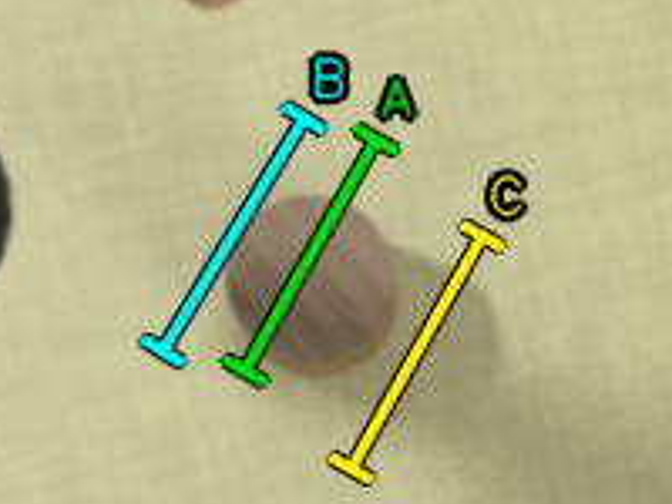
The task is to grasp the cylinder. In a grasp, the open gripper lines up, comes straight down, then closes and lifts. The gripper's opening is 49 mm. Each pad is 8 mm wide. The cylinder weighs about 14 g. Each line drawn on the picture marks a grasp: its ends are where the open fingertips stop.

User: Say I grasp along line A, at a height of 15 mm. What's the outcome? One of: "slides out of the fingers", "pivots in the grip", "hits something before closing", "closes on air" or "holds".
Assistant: holds
